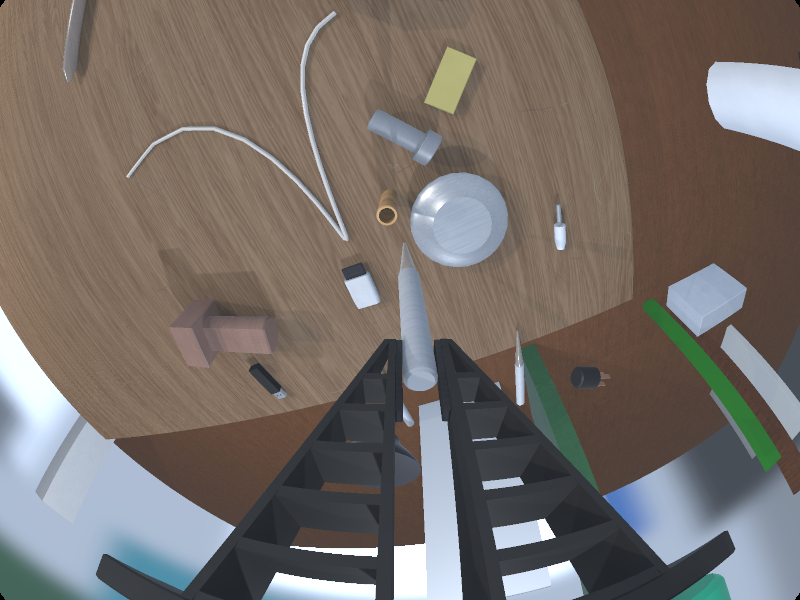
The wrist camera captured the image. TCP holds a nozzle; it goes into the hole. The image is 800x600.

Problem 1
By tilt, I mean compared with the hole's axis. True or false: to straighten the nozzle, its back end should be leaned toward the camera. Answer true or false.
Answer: false

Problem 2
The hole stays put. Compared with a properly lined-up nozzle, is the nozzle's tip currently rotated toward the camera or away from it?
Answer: The tip is rotated 2° away from the camera.

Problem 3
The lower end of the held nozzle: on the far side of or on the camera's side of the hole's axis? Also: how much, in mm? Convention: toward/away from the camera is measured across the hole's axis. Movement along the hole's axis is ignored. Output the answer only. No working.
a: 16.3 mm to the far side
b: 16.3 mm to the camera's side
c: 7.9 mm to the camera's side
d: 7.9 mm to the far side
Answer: a

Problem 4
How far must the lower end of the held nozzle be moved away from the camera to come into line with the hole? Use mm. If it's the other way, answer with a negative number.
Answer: -16.3
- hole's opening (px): (386, 215)
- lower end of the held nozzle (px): (404, 243)
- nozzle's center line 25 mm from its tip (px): (406, 259)
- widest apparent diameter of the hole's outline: 16 px
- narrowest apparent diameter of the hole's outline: 15 px
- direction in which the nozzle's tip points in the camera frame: [-0.03, -0.50, 0.86]
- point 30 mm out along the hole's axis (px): (384, 231)
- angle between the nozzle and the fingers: 2°
